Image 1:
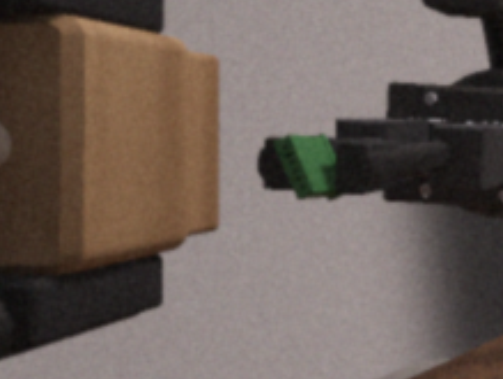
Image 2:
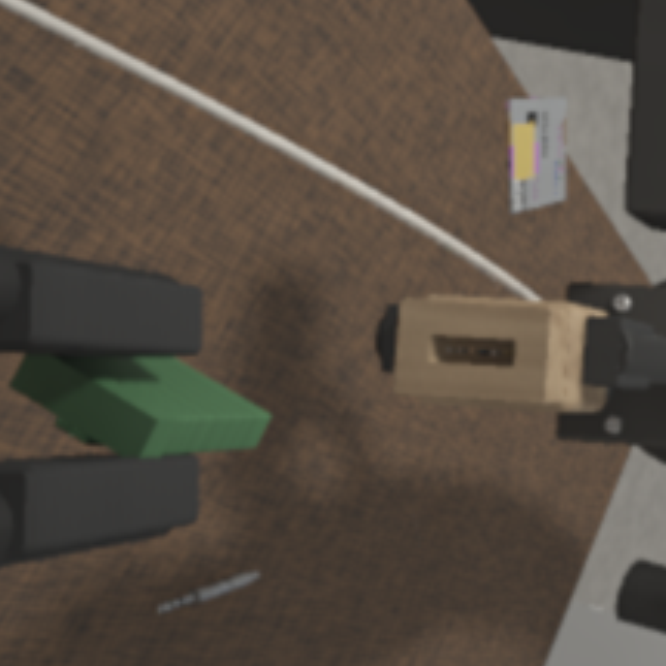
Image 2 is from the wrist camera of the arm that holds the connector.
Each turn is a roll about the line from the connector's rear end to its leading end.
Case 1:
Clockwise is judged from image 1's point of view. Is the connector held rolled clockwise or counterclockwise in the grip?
Counterclockwise

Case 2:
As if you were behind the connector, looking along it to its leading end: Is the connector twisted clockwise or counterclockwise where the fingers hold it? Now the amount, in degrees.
Clockwise, 28°

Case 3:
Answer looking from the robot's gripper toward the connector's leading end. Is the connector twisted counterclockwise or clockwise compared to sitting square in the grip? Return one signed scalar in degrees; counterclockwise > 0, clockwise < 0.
-28

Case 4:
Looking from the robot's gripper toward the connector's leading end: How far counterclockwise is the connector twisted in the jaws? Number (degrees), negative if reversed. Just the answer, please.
-28
